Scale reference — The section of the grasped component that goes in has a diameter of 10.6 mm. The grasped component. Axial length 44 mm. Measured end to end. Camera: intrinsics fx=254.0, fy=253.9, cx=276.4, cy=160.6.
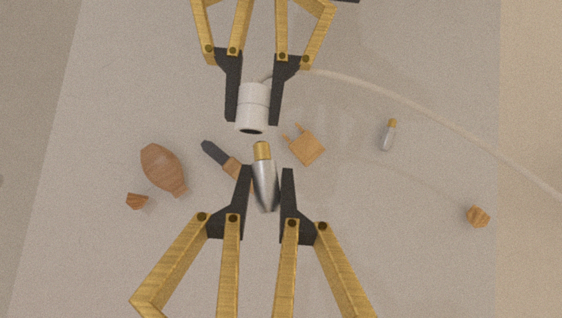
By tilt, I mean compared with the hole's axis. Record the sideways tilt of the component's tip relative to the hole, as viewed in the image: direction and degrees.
Left, 11°
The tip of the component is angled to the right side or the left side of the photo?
It is angled to the left side.
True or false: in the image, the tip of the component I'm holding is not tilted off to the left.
False
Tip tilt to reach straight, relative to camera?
12° toward the camera.
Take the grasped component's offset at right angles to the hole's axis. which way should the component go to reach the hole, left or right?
left
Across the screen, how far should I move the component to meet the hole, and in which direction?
6.9 mm to the left
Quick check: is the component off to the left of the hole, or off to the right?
It's off to the right.
